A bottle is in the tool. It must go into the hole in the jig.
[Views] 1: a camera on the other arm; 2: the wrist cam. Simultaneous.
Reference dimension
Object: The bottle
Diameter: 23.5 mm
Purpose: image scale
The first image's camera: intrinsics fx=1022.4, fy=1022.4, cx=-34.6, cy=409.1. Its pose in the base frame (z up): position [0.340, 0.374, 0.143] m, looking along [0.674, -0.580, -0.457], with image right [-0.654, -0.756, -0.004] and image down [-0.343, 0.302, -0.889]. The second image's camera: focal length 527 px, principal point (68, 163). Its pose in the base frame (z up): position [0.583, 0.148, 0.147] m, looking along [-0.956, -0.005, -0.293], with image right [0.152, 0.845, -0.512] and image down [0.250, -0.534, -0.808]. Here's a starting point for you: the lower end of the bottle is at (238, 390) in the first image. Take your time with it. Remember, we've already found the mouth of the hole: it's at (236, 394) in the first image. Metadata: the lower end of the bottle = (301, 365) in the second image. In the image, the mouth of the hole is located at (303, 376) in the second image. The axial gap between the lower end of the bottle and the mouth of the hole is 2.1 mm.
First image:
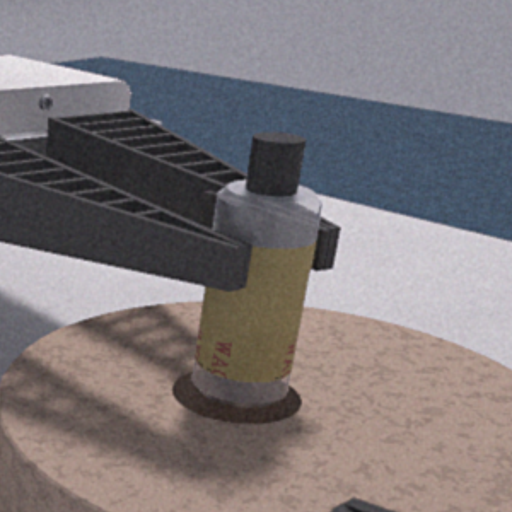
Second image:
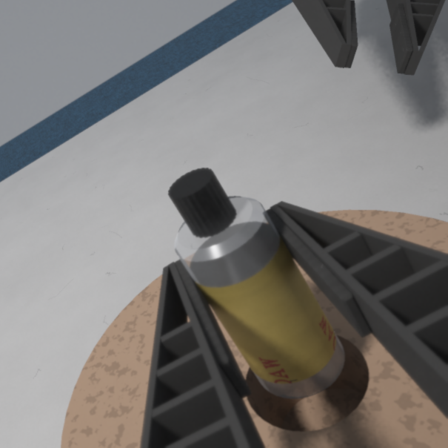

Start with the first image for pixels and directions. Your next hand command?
It's lined up and straight, so guide it straight in.
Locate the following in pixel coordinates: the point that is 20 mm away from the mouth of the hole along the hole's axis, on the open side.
(245, 321)
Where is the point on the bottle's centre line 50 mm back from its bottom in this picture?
(270, 194)
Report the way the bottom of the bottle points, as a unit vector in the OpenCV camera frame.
[-0.03, 0.90, 0.44]
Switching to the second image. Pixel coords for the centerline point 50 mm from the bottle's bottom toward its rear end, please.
(215, 224)
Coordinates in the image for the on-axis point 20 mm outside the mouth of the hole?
(273, 323)
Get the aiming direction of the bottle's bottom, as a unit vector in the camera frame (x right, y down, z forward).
[0.54, 0.79, 0.28]
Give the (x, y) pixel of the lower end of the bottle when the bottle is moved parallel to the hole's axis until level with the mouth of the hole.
(304, 371)
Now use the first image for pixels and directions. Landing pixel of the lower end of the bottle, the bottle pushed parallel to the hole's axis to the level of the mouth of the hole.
(237, 397)
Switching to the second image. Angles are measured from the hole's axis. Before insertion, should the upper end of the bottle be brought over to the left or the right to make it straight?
right
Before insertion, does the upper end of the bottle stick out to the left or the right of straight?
left
